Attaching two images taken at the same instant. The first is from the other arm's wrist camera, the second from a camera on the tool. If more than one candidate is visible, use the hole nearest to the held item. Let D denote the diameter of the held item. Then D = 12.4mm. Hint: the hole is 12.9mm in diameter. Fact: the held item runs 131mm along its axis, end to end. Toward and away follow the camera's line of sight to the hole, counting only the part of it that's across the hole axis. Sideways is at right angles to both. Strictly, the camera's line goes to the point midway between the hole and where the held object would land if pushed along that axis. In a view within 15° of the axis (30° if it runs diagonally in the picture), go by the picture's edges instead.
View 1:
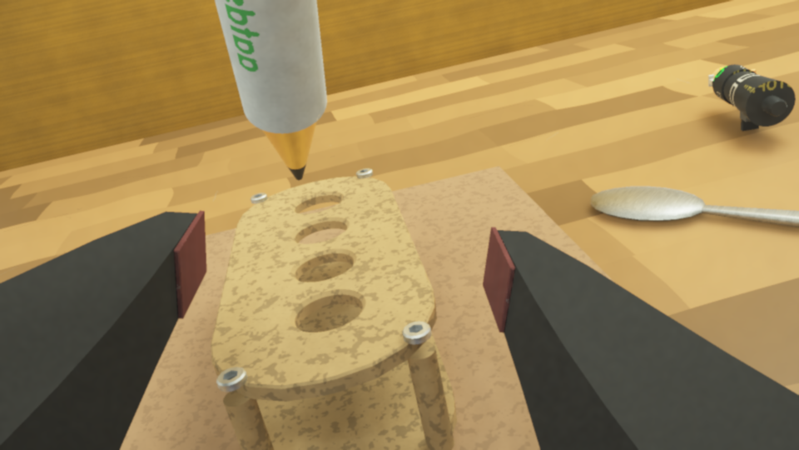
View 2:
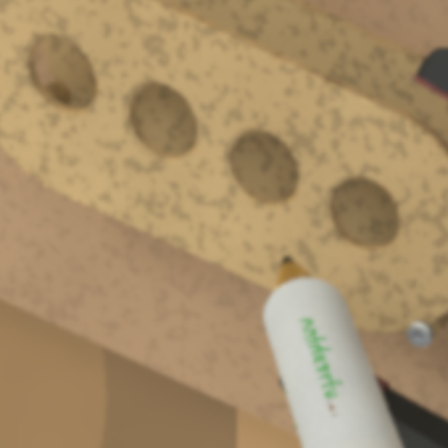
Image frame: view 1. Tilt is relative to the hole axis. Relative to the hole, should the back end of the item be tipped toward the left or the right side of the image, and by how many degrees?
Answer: Toward the left side, 3 degrees
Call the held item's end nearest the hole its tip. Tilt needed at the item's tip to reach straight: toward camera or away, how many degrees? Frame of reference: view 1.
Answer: Toward, 34°
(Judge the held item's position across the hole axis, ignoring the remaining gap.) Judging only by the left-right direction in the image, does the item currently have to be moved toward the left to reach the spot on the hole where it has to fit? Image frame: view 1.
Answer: Yes
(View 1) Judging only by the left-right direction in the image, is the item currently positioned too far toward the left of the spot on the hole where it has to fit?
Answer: No
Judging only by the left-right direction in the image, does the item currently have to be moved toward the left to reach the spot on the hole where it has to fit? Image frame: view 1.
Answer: Yes
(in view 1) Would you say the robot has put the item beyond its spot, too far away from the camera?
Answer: Yes
